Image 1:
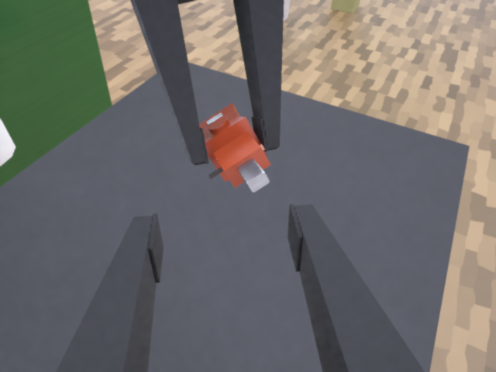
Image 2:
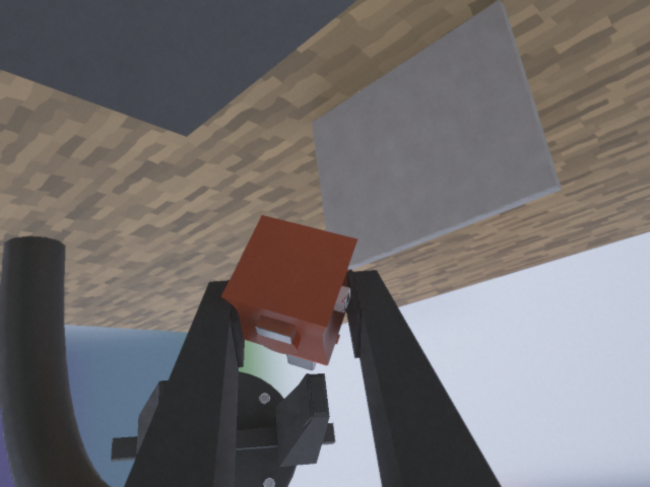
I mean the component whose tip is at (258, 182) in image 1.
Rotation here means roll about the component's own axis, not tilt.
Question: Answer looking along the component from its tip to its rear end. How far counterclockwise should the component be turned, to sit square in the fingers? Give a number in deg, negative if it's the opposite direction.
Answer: -23
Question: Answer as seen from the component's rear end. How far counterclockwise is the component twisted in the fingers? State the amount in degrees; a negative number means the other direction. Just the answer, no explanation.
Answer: -23
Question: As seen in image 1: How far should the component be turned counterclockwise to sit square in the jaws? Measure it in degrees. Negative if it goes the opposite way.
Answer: -23
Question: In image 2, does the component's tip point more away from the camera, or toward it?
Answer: away
